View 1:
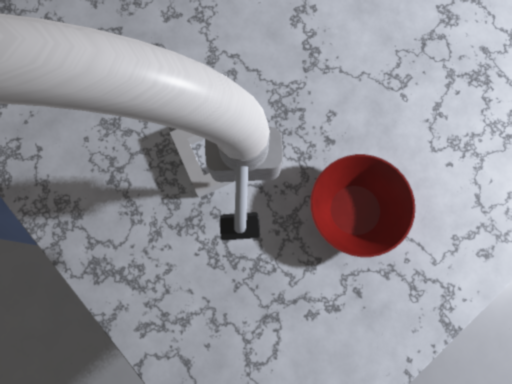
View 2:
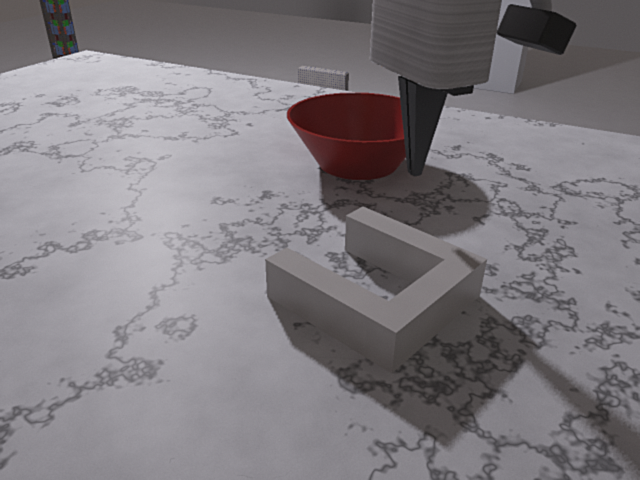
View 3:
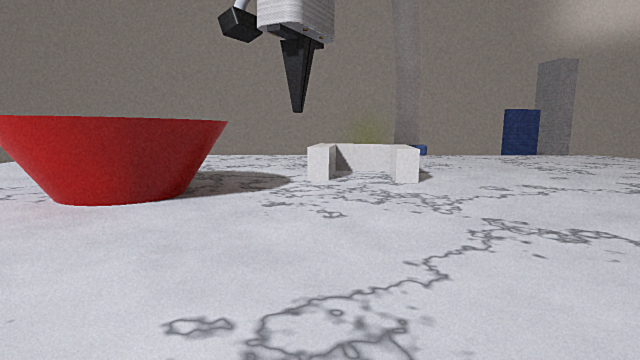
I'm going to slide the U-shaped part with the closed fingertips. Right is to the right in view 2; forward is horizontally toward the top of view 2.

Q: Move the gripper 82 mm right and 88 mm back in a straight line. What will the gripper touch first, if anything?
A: Nothing
